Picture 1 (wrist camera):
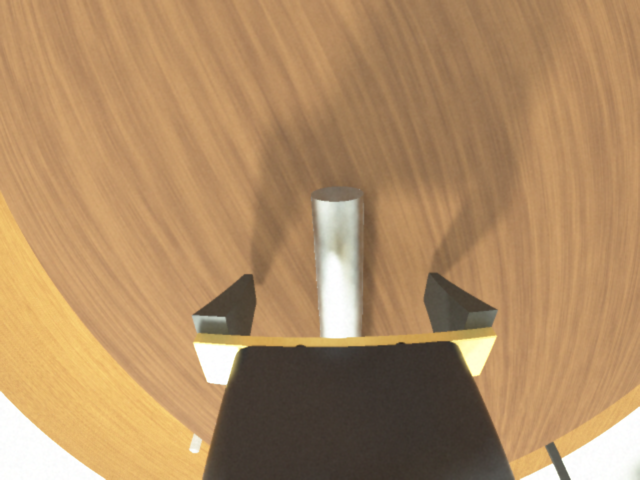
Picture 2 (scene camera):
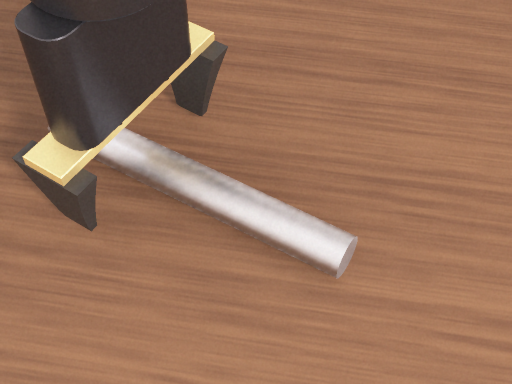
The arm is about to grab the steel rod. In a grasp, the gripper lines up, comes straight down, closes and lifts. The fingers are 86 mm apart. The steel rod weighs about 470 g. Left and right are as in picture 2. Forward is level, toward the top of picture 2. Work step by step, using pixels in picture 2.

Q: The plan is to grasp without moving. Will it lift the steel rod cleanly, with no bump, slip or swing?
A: Open fingertips: [84, 218] and [189, 110]
Their height above the table: 6 mm
Way in: clear.
The fingers overlap it by 16 mm from their tips.
Width at the pads: 21 mm
Once gripped, the pads press on it head-on.
Weight: about 470 g
Center of mass: [194, 184], 35 mm horizontally from the middle of where it's gripped
The pads can hold that.
Answer: Yes
